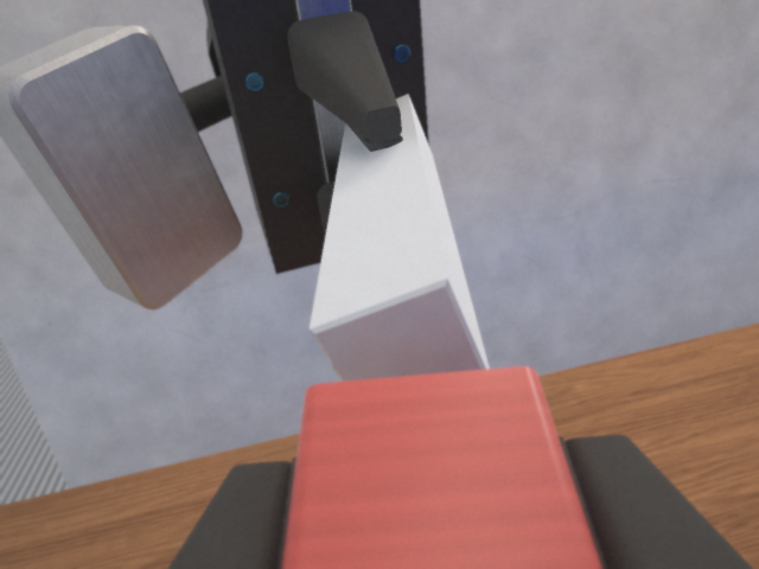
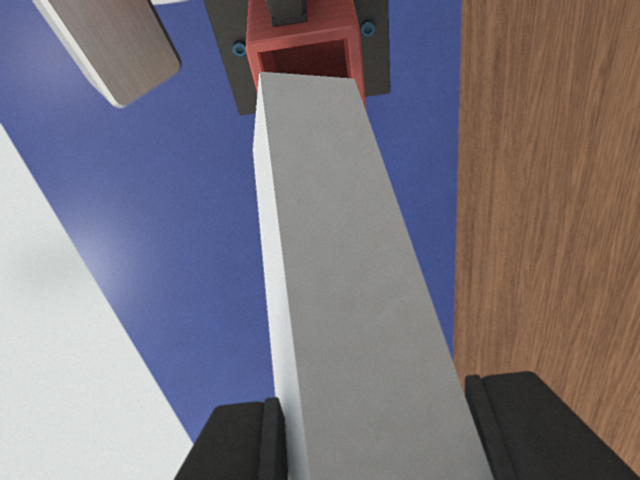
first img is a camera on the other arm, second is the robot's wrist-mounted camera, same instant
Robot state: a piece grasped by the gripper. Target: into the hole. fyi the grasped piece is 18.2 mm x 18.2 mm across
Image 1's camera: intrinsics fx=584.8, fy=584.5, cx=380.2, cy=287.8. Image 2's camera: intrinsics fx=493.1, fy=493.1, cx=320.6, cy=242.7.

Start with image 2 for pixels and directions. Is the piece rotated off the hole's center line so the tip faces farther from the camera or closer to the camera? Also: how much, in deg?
farther, 0.7°

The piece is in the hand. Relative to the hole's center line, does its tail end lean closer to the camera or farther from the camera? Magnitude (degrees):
closer, 0.7°

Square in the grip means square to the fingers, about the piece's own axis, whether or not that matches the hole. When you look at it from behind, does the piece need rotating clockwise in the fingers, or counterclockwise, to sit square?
counterclockwise

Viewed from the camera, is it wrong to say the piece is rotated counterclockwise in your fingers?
Yes

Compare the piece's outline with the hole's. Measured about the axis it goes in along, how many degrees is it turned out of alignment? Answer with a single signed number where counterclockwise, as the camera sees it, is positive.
-17.2 degrees

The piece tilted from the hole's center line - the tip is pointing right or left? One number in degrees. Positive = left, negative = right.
+4.9

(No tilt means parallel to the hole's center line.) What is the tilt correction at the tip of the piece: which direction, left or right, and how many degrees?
Right, 4.9°

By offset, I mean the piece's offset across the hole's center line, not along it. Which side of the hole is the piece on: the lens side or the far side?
the lens side

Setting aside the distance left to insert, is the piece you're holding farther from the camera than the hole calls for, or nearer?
Nearer
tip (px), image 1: (405, 362)
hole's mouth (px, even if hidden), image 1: (426, 449)
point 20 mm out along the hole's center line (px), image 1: (415, 334)
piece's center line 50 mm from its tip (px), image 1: (394, 209)
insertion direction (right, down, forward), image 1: [0.01, 0.58, -0.82]
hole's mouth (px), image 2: (310, 85)
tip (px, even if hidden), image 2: (301, 114)
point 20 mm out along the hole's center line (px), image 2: (314, 144)
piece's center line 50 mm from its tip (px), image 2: (344, 329)
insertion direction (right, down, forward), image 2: [-0.06, -0.77, 0.63]
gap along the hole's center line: 12 mm
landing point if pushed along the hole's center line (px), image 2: (299, 80)
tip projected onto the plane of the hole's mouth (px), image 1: (410, 437)

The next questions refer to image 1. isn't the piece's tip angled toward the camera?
yes
